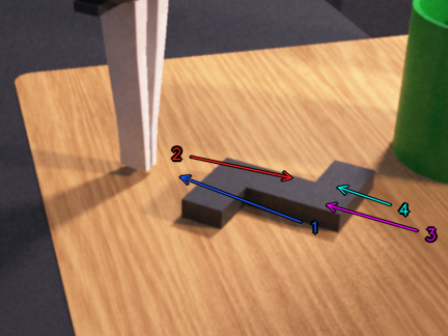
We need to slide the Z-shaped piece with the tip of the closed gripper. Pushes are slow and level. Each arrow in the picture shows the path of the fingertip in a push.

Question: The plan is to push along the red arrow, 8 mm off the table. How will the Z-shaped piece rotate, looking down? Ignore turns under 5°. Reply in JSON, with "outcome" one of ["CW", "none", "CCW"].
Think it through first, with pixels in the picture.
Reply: The push goes from (190, 156) to (291, 177).
In the picture, it goes mostly right.
The center of mass is at (280, 193).
The push's line passes above the center of mass.
Pushing right, above the center of mass, turns it clockwise.
Answer: {"outcome": "CW"}
